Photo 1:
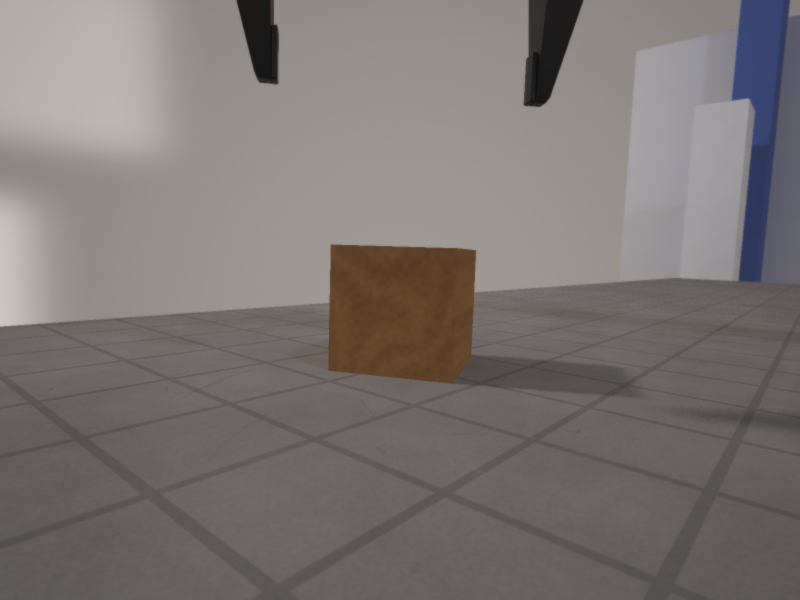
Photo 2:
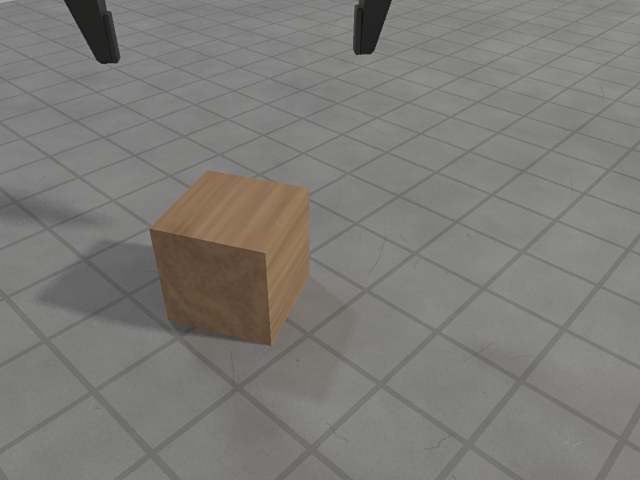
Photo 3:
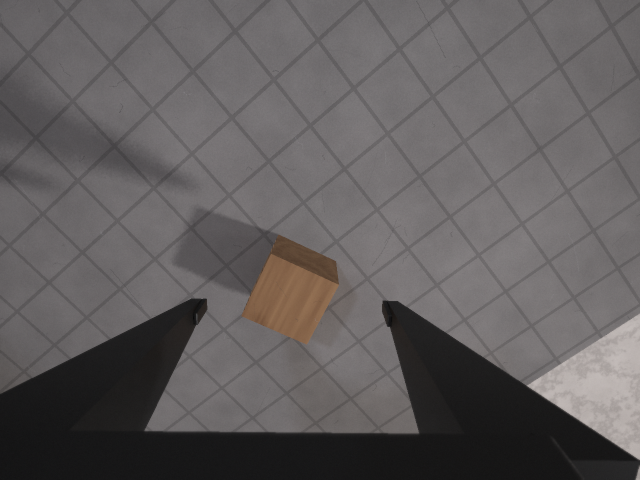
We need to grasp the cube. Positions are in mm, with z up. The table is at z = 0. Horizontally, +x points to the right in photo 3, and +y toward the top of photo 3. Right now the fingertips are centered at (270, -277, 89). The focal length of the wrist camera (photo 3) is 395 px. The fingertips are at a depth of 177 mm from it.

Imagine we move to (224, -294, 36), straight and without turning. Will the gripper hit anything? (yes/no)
yes

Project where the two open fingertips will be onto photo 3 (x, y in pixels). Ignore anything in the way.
(155, 290) and (288, 292)

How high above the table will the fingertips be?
36 mm

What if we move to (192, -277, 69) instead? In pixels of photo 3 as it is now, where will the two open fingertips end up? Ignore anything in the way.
(60, 286) and (218, 288)

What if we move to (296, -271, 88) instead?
(266, 289) and (440, 291)

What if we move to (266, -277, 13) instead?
(234, 252) and (357, 254)

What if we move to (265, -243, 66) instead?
(205, 217) and (367, 219)
